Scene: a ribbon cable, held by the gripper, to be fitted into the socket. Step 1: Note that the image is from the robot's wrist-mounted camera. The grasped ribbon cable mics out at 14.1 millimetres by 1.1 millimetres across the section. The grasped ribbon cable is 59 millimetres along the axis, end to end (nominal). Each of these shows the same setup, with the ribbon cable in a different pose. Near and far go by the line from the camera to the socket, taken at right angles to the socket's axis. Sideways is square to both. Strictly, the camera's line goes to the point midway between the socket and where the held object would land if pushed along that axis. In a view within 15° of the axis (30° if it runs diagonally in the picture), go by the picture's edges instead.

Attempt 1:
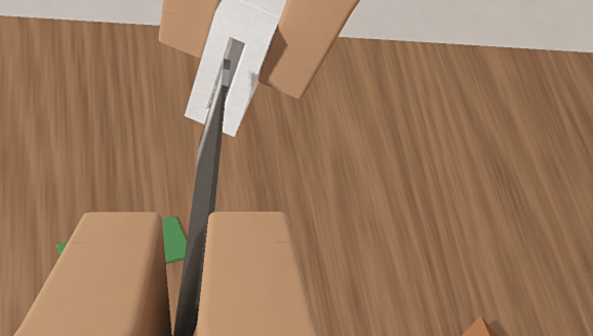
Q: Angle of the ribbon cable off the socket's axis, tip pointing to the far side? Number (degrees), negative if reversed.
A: 19
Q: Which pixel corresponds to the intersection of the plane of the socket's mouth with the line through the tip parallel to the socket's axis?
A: (226, 77)
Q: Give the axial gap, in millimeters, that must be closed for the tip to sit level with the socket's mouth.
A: 6 mm

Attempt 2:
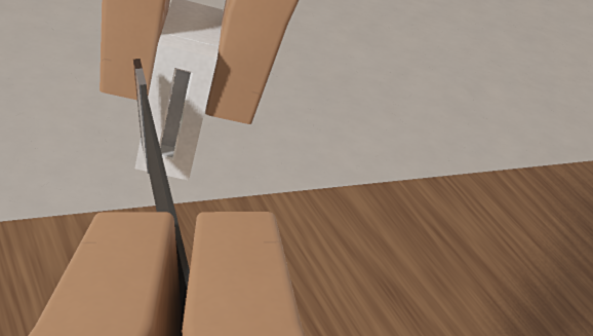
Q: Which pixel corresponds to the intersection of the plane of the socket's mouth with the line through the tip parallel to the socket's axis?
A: (143, 93)
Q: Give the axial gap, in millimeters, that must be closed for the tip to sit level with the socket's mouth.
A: 4 mm

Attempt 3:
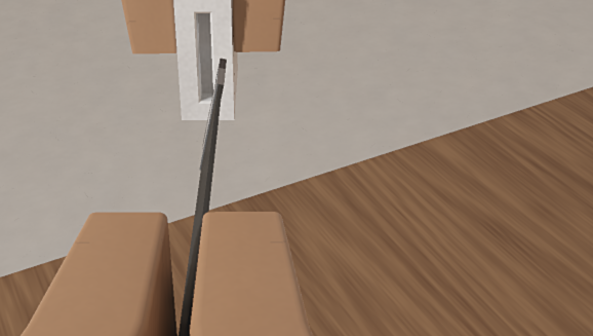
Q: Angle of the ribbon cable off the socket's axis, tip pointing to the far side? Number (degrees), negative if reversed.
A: 0
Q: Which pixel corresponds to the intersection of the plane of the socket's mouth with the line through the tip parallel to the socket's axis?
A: (218, 70)
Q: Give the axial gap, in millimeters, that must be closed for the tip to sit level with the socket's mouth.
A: 13 mm

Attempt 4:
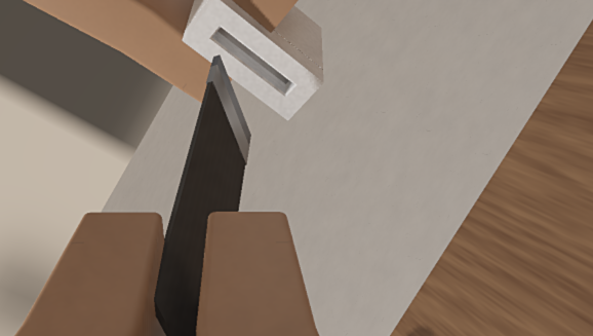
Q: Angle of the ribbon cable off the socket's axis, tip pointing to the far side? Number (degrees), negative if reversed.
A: 2
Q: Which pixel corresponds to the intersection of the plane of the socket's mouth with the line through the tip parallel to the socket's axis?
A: (236, 72)
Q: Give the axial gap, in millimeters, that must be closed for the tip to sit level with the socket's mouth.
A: 9 mm

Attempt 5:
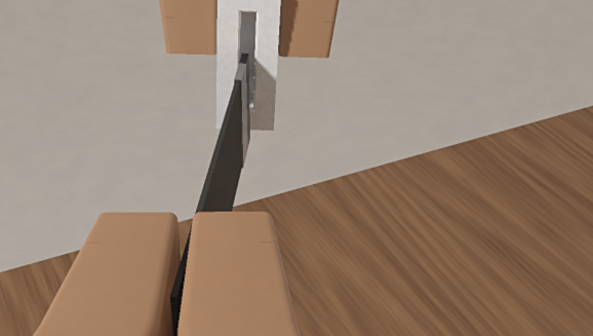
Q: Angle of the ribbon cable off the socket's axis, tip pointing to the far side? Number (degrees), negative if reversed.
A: -1
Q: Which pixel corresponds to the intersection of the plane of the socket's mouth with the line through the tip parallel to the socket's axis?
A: (246, 95)
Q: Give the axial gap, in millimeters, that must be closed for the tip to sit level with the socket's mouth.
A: 0 mm

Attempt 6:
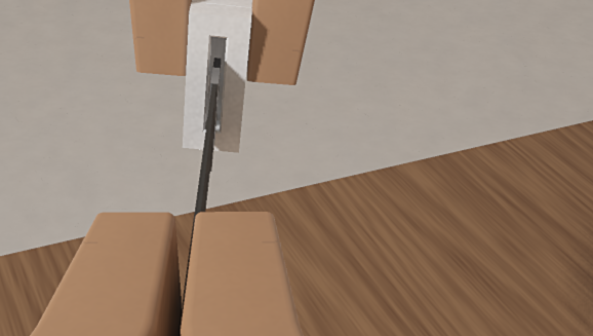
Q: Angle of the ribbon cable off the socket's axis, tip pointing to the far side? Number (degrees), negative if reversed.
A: 0
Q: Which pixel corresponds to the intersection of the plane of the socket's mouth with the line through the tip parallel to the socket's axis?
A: (214, 100)
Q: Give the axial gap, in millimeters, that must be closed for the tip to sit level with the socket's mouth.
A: 0 mm
